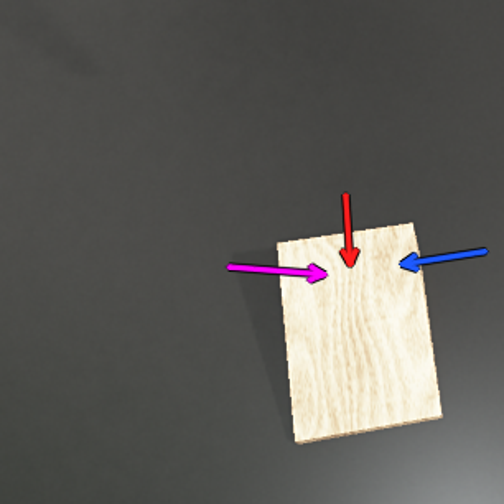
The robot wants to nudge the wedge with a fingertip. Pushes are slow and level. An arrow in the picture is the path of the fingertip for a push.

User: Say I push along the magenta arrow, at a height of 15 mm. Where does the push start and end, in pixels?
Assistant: From (229, 266) to (323, 274)

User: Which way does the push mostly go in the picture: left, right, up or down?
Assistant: right

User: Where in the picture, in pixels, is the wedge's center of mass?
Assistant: (358, 311)

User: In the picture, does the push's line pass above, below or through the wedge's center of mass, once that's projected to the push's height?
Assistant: Above it

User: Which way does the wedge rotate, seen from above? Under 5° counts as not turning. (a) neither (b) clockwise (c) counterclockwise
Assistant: b
